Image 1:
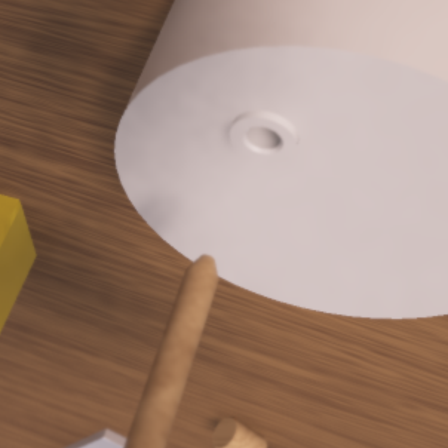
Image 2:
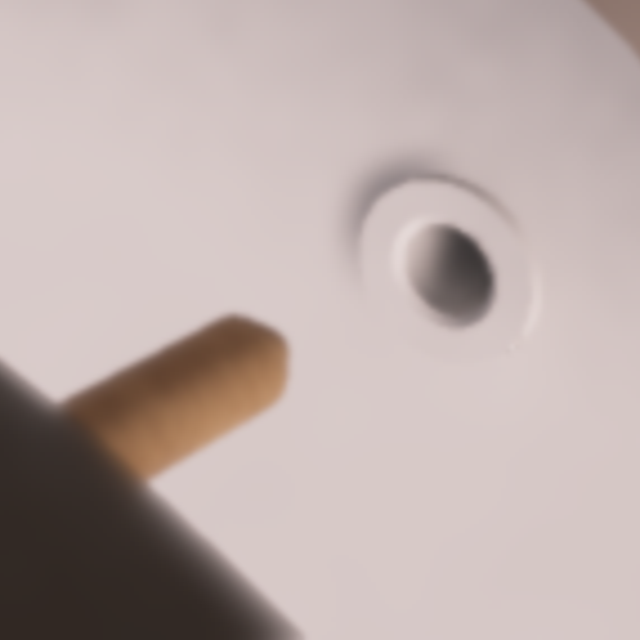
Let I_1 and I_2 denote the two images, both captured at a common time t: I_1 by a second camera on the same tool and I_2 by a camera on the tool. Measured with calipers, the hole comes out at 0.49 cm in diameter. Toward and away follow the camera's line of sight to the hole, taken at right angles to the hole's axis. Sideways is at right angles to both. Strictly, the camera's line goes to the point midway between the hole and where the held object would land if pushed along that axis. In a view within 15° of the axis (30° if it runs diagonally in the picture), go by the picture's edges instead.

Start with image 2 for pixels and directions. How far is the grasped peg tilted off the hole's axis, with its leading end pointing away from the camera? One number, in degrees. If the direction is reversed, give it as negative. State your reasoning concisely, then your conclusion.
Leading end at [271, 347]
10 mm back along its center line: [162, 408]
If it were straight, that would be at [162, 408]
The difference has a component of 0.1 px away from the camera
At about 18.72 px/mm, that's 0.1 / 18.72 = 0.0 mm
Its rear end leans asin(0.0 / 10) = 0° that way
So: 0
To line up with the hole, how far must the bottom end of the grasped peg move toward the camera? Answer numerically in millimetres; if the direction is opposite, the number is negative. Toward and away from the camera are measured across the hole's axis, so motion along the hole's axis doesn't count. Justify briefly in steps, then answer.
Image 2: leading end at [271, 347], hole at [443, 272]
Image 1: leading end at [207, 258], hole at [262, 140]
Let g be the gap along the axis, d the offset away from image 2's camera, and s the offset downward in image 2
s ≈ -0.9 mm
In image 2 it looks 8.6 mm out along the axis: 0.48 g + 0.88 d + 0.01 s = 8.6
In image 1 it looks 16.2 mm out along the axis: 0.78 g + 0.47 d - 0.41 s = 16.2
Solving: g = 21.5 mm, d = -1.9 mm
So: -1.9
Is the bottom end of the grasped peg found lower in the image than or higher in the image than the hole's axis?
Higher
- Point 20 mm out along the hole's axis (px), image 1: [225, 256]
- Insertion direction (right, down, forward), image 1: [0.36, -0.79, 0.50]
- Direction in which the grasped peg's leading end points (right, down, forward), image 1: [0.36, -0.79, 0.50]
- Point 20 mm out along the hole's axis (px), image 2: [266, 374]
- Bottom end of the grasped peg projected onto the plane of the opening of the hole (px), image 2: [463, 240]
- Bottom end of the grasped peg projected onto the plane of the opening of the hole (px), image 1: [249, 132]
